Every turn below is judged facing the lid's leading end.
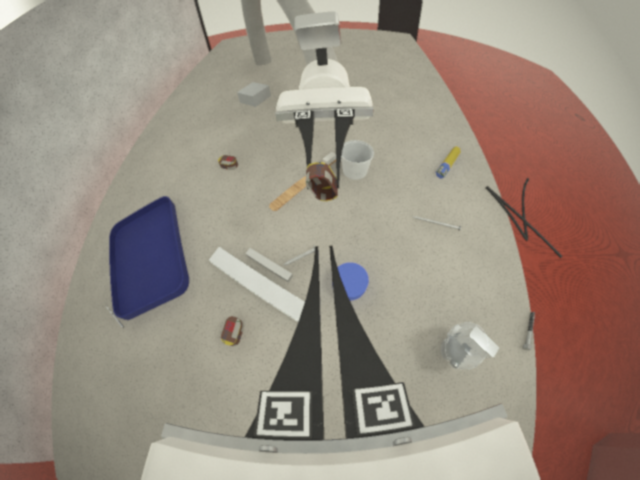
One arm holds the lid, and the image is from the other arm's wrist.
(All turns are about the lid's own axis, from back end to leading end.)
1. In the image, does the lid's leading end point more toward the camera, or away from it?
toward
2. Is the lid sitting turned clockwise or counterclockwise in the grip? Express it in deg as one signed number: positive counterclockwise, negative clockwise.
19
